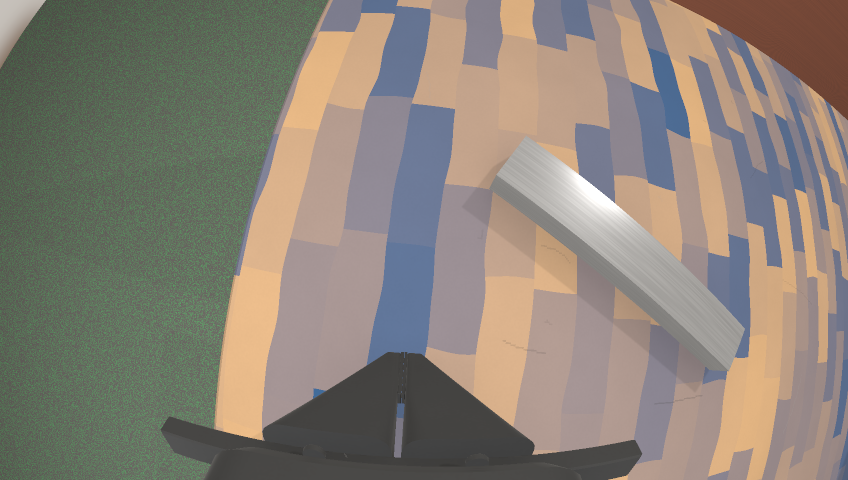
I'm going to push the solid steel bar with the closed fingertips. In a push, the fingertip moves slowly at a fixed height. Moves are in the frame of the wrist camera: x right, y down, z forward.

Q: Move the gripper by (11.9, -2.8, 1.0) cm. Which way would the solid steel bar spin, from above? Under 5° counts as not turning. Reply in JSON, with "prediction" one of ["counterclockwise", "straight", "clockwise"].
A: {"prediction": "counterclockwise"}

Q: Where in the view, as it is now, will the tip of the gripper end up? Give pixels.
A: (689, 262)
